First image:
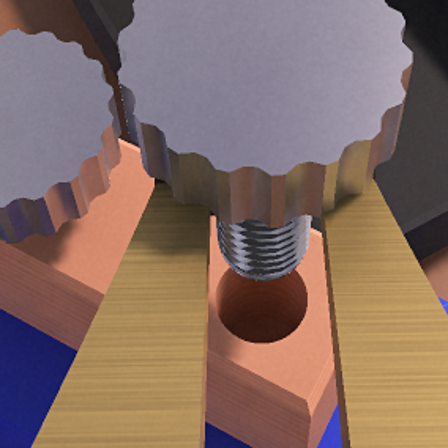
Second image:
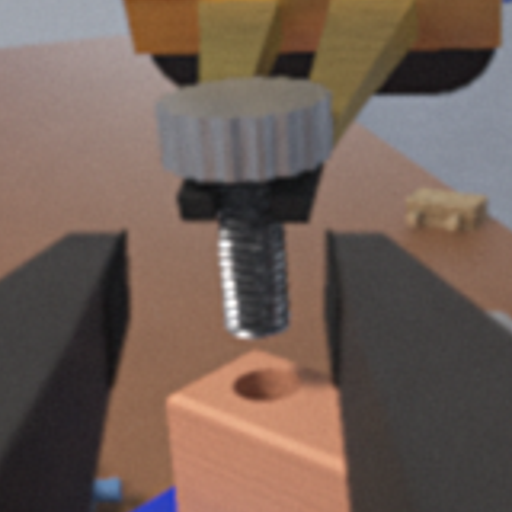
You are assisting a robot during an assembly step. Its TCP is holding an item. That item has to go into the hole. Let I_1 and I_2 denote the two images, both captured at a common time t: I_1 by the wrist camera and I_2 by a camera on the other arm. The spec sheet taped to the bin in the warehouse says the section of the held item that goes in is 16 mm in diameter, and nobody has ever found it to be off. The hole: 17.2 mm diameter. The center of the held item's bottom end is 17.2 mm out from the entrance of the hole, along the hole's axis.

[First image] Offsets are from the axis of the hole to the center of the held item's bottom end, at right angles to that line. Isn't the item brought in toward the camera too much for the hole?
No

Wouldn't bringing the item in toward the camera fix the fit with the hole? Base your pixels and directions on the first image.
Yes
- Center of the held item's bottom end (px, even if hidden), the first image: (263, 240)
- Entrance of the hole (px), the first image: (261, 298)
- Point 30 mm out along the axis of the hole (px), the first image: (261, 221)
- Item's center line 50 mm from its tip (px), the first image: (264, 70)
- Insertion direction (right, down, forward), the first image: [0.01, 0.63, 0.78]
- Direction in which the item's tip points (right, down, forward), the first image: [0.01, 0.63, 0.78]
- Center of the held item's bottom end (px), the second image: (258, 326)
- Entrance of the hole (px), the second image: (266, 384)
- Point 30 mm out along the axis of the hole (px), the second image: (259, 271)
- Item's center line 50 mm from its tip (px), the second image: (244, 119)
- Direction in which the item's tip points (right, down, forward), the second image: [0.06, 0.92, 0.39]
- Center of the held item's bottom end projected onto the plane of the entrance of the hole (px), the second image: (262, 390)
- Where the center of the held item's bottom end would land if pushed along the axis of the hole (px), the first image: (263, 282)

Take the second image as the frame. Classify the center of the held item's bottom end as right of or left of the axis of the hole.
Left
